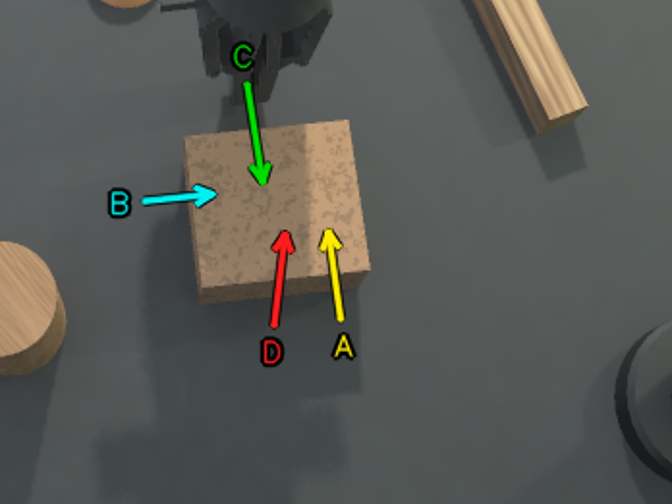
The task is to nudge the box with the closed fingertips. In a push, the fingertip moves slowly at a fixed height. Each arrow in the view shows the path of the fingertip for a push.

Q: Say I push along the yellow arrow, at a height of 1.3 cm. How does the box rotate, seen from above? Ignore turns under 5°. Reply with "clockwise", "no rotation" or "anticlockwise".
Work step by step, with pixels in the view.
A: The push goes from [340, 319] to [328, 232].
In the view, it goes mostly up.
The center of mass is at [272, 213]. Projected to the push's height, it's at [271, 217].
The push's line passes right of the center of mass.
Pushing up, right of the center of mass, turns it counterclockwise.
Answer: anticlockwise
